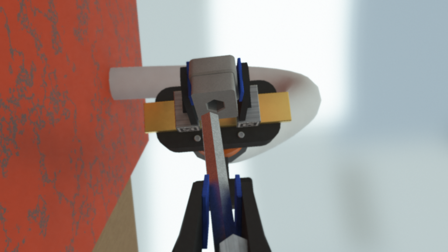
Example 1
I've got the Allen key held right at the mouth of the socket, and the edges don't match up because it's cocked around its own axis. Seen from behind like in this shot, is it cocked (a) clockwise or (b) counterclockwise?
a
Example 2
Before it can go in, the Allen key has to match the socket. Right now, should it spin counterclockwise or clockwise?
counterclockwise
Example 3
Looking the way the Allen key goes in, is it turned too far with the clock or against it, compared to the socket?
With it
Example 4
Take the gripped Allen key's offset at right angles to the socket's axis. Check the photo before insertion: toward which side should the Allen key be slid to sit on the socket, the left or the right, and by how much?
The right, 3.1 mm
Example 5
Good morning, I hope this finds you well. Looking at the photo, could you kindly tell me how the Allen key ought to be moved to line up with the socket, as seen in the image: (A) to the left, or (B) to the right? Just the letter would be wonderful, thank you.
B
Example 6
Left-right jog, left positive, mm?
-3.1 mm
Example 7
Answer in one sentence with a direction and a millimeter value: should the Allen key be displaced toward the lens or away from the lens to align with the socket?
It should be displaced 13.6 mm away from the lens.
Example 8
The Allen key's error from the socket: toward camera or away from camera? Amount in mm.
Toward camera, 13.6 mm.
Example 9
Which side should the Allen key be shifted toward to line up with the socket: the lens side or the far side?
the far side
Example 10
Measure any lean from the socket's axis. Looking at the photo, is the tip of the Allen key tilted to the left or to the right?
To the left.
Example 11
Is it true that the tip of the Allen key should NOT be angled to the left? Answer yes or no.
yes
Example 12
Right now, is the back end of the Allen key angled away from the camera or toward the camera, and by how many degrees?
Toward the camera, 9 degrees
